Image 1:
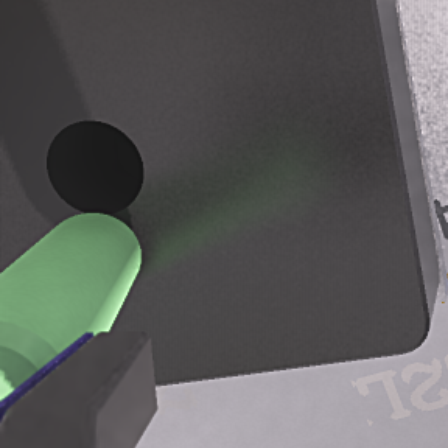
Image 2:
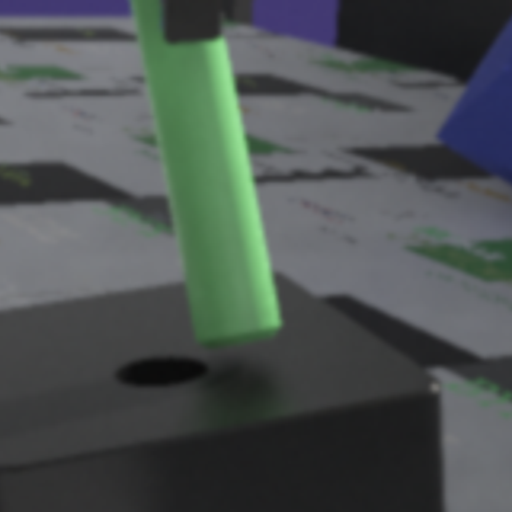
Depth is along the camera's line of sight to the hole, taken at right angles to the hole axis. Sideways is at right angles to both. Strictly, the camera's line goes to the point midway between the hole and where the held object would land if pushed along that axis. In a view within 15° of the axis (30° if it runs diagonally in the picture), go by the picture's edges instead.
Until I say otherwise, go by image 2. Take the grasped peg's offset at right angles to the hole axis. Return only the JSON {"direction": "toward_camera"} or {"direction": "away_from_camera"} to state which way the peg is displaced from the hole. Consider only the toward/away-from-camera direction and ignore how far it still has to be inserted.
{"direction": "away_from_camera"}
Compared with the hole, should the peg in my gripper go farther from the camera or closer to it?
It should go closer to the camera.
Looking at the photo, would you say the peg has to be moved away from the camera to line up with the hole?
No
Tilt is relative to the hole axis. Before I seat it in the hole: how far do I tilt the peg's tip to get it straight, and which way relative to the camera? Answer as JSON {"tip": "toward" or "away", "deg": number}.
{"tip": "away", "deg": 17}
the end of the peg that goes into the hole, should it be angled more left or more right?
left
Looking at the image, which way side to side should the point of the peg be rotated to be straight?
Left
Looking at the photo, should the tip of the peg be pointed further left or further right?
It should be pointed further left.
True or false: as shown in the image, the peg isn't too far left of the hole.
True
